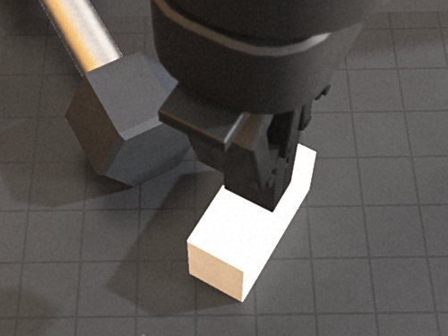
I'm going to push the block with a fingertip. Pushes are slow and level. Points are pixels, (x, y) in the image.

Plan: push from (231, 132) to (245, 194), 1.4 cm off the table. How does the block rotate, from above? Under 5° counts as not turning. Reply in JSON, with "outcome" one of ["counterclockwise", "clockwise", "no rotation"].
{"outcome": "clockwise"}
